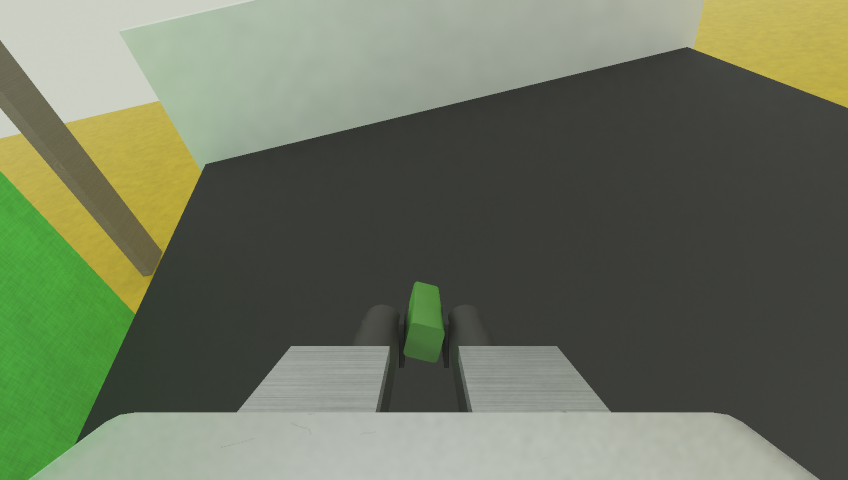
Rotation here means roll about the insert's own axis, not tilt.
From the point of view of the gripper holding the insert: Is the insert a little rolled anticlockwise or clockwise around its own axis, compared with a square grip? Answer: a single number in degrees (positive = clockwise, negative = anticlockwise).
+14.2

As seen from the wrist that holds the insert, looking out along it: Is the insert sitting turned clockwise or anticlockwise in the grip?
Clockwise
